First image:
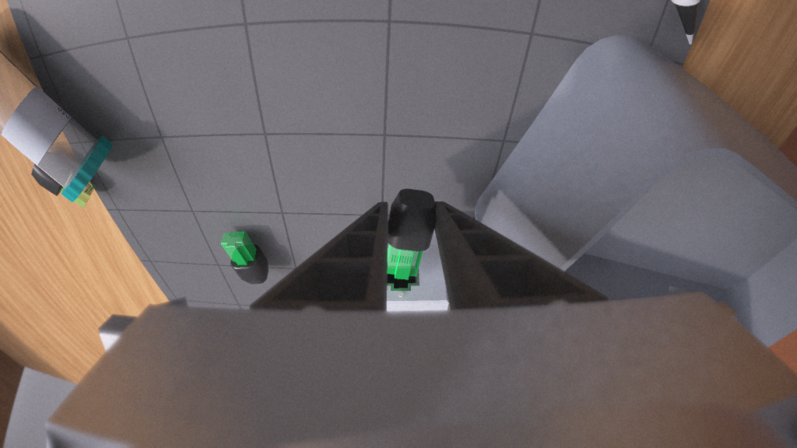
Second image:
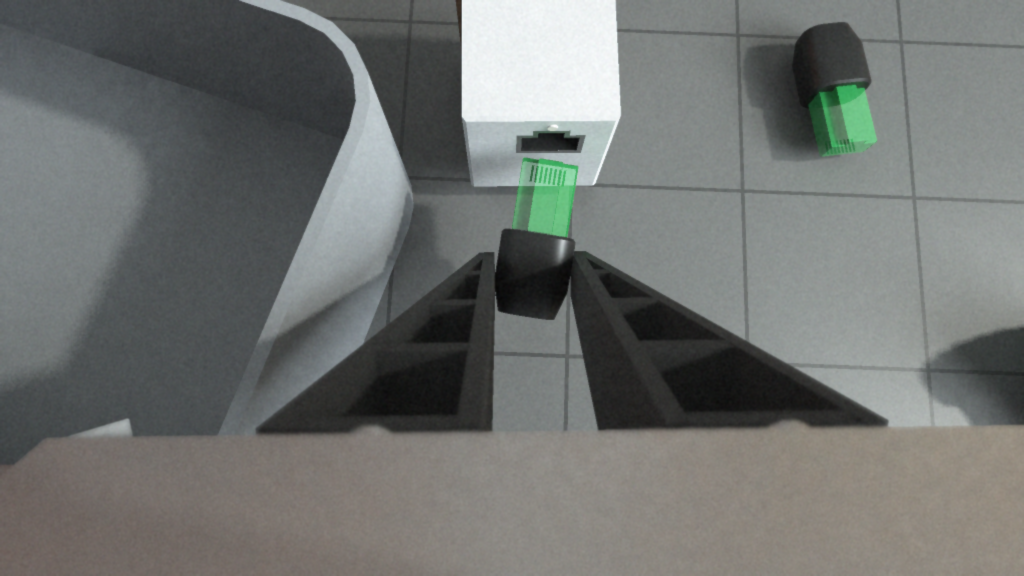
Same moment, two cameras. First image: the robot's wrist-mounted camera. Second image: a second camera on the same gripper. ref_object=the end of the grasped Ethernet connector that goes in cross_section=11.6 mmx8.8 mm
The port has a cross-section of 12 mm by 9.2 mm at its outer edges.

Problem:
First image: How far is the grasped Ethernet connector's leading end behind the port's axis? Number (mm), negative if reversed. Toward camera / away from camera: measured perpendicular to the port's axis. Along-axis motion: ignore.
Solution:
0
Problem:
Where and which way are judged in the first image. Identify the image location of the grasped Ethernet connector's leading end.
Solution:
(400, 269)
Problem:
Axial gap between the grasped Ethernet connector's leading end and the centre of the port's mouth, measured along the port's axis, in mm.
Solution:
4 mm
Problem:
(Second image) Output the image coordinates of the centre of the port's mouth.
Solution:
(549, 144)
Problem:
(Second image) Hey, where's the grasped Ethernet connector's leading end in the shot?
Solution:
(550, 163)
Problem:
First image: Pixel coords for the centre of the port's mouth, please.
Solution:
(400, 275)
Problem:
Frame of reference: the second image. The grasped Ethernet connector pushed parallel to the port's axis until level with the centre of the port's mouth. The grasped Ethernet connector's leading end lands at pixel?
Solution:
(549, 144)
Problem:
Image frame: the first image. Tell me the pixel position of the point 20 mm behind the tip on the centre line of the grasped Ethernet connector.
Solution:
(410, 227)
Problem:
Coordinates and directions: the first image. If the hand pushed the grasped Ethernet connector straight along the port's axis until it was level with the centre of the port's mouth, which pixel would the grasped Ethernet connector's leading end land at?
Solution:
(400, 275)
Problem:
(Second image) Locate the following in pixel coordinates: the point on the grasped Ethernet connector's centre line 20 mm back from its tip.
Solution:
(535, 257)
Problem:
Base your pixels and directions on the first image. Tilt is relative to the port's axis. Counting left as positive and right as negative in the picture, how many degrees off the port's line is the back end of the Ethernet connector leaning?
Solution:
-9°
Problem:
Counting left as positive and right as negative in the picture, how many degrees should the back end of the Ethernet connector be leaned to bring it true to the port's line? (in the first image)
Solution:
9°
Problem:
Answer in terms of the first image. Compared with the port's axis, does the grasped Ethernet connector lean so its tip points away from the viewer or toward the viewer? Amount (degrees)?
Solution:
15° toward
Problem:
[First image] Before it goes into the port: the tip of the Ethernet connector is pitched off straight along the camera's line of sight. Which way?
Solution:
Toward the lens
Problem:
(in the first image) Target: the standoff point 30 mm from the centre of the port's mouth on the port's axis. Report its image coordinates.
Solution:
(401, 226)
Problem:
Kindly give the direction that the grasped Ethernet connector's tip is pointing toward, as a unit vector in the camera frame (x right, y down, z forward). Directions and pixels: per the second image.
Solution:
[0.16, -0.99, -0.05]
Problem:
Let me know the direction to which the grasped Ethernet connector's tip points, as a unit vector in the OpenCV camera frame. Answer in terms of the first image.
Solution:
[-0.16, 0.80, 0.58]
